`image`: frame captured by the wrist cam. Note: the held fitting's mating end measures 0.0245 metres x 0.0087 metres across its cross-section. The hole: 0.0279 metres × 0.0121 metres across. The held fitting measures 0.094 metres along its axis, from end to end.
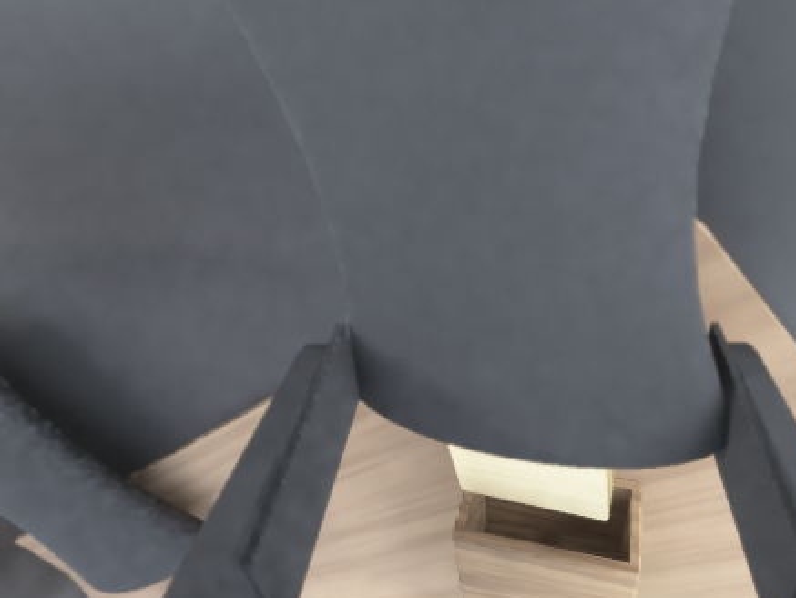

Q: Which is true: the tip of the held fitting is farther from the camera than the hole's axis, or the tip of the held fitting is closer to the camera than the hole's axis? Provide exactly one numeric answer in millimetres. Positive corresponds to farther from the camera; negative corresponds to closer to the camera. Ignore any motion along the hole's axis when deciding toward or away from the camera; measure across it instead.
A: 0.1
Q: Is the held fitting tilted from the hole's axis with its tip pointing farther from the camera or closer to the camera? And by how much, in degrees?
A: Closer, 1°
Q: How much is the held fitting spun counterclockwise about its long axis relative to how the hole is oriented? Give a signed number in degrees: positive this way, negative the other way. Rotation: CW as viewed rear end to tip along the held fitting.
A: -4
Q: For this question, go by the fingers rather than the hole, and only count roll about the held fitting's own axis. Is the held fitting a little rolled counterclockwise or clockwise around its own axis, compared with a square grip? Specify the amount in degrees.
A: Clockwise, 15°
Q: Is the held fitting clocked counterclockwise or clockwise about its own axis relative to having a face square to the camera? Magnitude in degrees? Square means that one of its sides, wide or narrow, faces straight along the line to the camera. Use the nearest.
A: Clockwise, 24°
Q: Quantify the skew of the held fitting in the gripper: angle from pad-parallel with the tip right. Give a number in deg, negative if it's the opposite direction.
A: 6
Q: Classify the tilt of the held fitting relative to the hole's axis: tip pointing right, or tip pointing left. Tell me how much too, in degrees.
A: Right, 6°
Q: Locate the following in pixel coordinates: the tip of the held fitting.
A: [539, 480]
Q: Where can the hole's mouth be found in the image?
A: [550, 508]
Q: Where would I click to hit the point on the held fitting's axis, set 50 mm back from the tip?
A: [497, 239]
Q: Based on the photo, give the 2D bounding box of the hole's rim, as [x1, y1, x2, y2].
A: [463, 461, 631, 562]
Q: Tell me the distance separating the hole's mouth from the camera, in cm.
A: 11.0 cm
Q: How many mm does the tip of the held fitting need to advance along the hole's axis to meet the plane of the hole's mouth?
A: 8.2 mm
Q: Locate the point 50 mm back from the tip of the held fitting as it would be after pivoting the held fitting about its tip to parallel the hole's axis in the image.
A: [543, 244]
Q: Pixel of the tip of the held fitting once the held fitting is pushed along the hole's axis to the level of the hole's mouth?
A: [538, 507]
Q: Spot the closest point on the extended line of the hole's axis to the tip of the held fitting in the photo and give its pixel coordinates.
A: [551, 482]
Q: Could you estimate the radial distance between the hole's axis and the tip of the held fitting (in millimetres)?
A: 2.0 mm
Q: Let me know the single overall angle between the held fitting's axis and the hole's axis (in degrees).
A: 6°
